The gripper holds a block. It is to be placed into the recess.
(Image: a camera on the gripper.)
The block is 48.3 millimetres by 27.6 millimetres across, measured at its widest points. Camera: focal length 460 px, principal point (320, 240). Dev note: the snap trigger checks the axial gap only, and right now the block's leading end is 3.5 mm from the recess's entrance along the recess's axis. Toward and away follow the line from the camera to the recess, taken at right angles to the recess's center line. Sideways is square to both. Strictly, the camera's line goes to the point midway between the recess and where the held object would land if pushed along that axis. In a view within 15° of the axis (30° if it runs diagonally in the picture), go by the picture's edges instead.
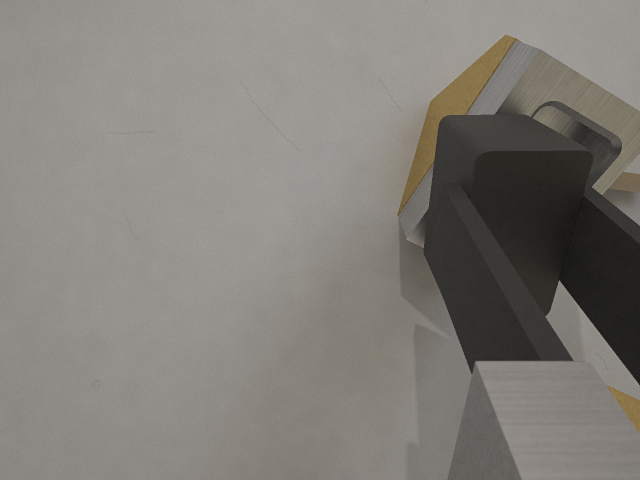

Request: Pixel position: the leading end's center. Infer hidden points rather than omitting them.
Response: (473, 191)

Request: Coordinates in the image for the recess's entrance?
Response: (530, 192)

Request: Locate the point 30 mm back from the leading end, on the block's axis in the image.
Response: (510, 235)

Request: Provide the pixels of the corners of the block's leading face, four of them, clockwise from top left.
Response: (440, 116), (531, 115), (501, 256), (423, 257)

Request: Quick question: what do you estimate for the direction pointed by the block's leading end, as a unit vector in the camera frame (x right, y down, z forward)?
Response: [-0.02, -0.47, 0.88]

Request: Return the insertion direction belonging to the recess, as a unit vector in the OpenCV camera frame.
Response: [0.00, -0.51, 0.86]

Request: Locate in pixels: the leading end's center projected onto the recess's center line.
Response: (535, 196)

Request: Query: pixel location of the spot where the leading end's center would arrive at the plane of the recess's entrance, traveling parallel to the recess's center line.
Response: (470, 187)

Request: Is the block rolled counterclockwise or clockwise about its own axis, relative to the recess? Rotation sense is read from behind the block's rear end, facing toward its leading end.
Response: counterclockwise

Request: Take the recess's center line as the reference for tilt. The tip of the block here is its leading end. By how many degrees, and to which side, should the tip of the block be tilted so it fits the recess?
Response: 2.6° to the right

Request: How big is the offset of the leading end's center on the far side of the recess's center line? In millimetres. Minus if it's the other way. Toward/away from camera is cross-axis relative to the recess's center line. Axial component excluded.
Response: -15

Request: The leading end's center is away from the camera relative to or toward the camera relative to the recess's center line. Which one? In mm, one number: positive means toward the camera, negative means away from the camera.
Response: 15

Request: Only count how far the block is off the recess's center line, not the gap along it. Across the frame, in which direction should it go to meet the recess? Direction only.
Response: right

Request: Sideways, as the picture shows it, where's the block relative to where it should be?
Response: Too far left

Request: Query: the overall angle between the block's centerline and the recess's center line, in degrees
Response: 2.8 degrees
